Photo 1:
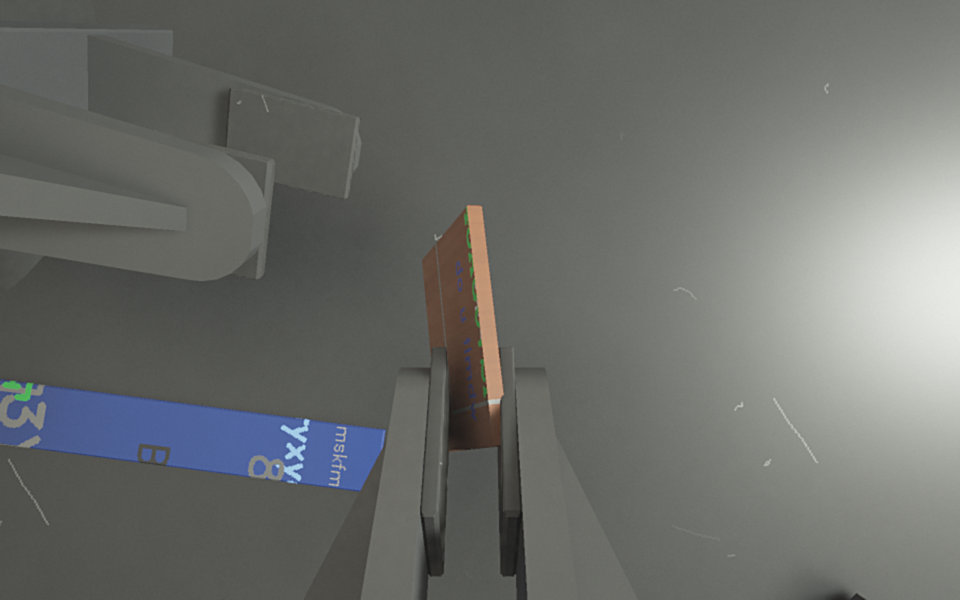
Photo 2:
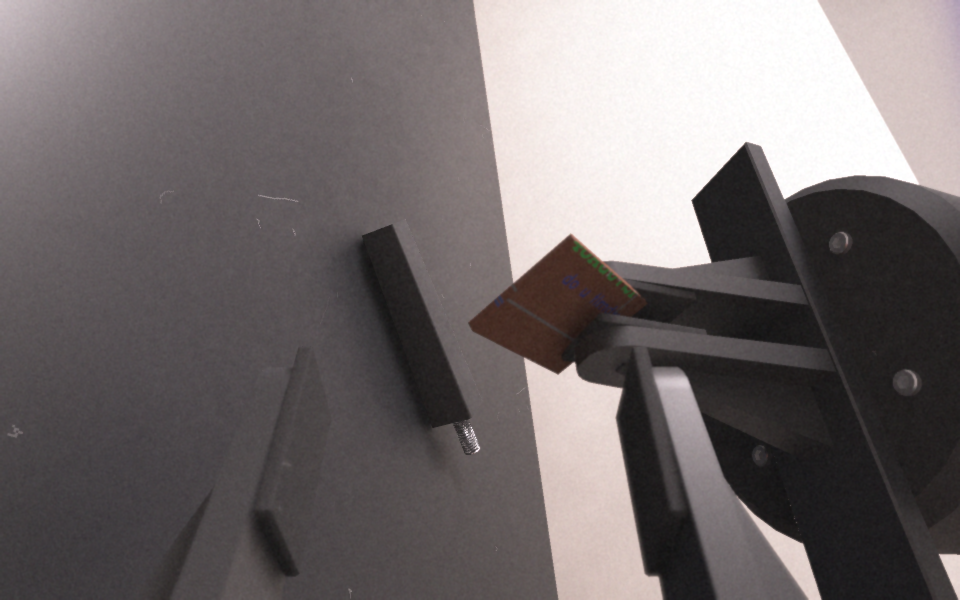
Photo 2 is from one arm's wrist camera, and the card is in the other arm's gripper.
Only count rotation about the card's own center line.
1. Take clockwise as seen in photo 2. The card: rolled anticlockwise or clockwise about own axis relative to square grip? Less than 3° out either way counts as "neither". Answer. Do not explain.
anticlockwise
